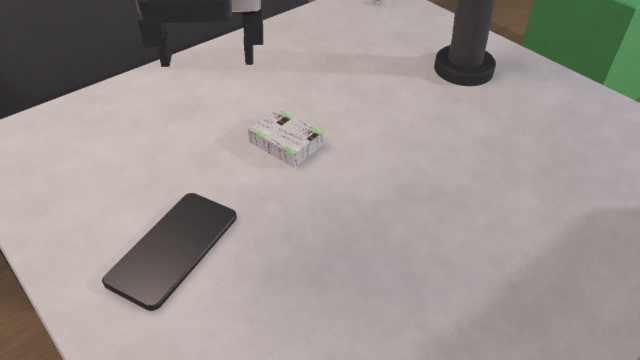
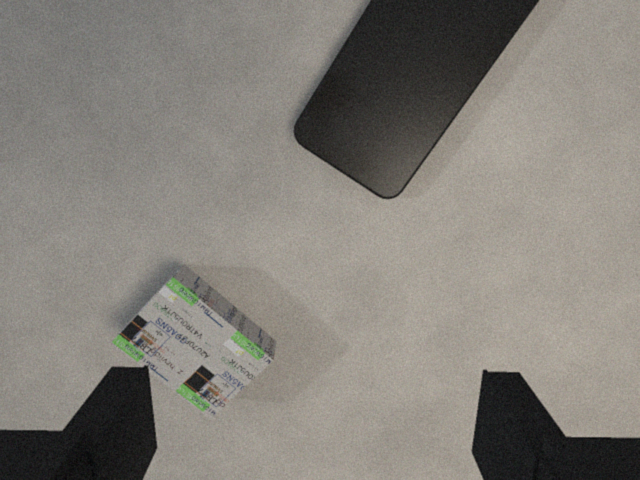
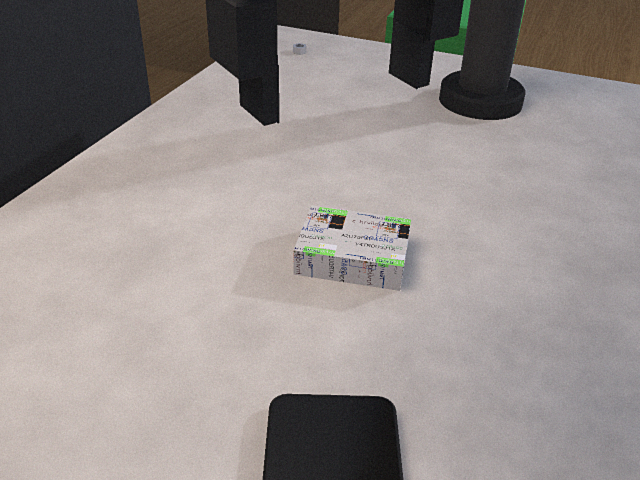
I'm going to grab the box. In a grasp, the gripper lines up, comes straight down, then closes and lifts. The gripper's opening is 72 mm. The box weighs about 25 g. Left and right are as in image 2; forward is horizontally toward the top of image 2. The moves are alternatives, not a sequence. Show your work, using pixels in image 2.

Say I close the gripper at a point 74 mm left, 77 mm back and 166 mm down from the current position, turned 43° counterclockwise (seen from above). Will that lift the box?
Open fingertips: (159, 373) and (239, 304)
Their height above the table: 10 mm
Way in: clear.
The fingers overlap it by 12 mm from their tips.
Width at the pads: 59 mm
Once gripped, the pads press on it head-on.
Weight: about 25 g
Center of mass: (197, 342), 1 mm horizontally from the middle of where it's gripped
The pads can hold that.
Answer: Yes.

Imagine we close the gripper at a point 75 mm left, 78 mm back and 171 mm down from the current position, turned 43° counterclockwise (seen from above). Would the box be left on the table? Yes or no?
Open fingertips: (160, 370) and (239, 302)
Their height above the table: 5 mm
Way in: clear.
The fingers overlap it by 17 mm from their tips.
Width at the pads: 59 mm
Once gripped, the pads press on it head-on.
Weight: about 25 g
Center of mass: (197, 342), 1 mm horizontally from the middle of where it's gripped
The pads can hold that.
Answer: No
